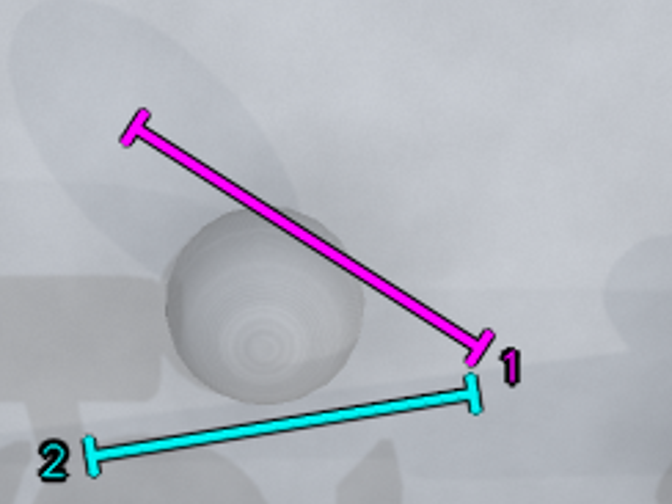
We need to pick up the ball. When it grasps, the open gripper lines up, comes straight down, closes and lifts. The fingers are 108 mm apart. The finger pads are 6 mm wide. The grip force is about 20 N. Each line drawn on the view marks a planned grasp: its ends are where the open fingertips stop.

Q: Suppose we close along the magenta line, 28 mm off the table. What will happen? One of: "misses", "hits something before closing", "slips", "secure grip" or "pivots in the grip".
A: slips
